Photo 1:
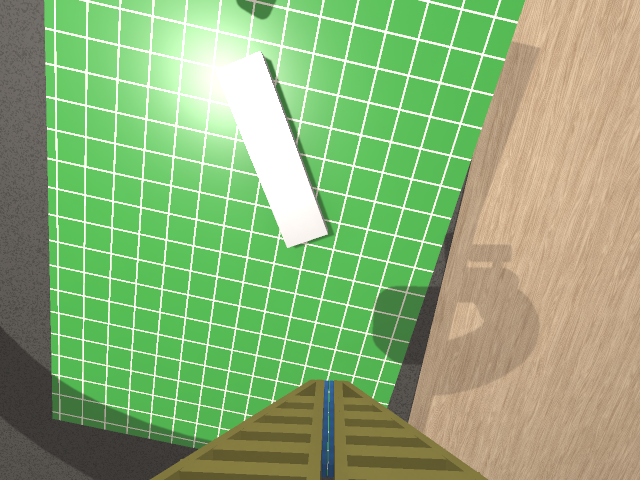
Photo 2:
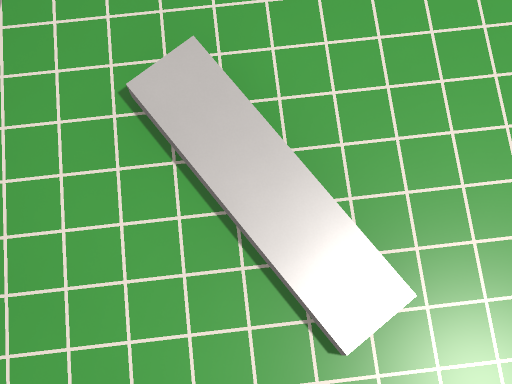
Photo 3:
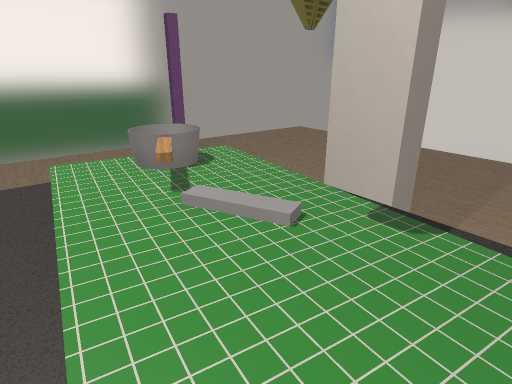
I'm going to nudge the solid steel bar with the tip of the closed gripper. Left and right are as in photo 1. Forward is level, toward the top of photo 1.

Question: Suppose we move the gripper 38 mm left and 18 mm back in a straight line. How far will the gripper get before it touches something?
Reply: All the way
